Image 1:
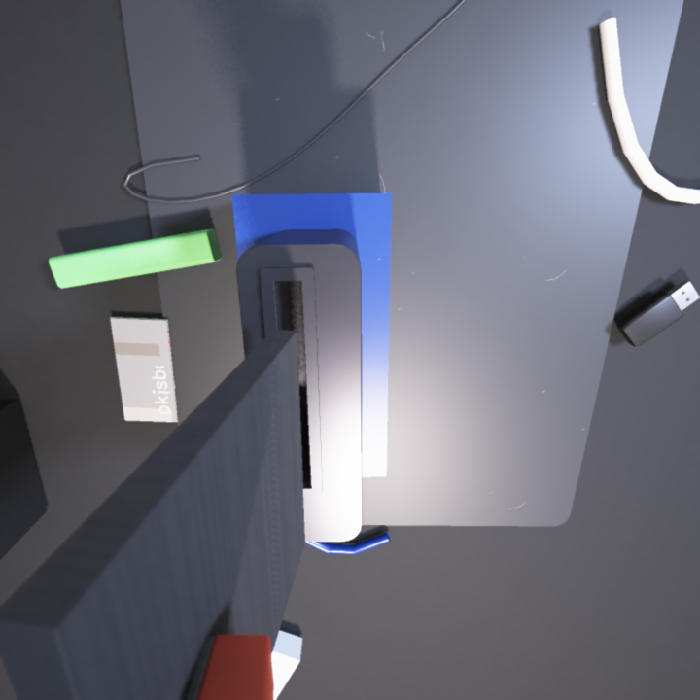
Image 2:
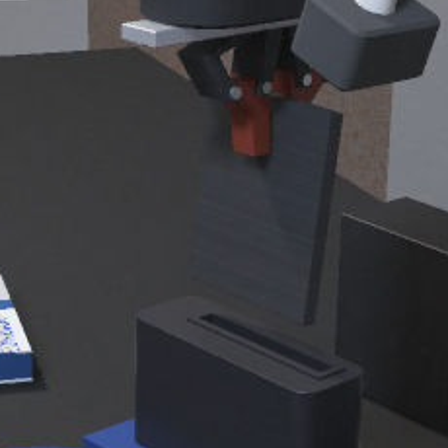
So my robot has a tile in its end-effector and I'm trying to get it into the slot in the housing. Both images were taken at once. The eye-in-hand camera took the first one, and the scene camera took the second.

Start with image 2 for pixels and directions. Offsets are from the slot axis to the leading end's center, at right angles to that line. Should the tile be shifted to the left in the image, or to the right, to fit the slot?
It should be shifted to the right.
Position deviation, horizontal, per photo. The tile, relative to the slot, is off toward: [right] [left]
Left
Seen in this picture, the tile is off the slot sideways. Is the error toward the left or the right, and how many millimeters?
Toward the left, 6 mm
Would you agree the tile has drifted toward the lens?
No
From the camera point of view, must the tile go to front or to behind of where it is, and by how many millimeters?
To front, 6 mm
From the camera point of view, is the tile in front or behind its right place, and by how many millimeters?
Behind, 6 mm
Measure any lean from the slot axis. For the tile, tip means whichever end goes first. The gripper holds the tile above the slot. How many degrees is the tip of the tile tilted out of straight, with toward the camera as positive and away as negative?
+5.2°
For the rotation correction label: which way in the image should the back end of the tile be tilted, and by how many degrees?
Left, 5.2°
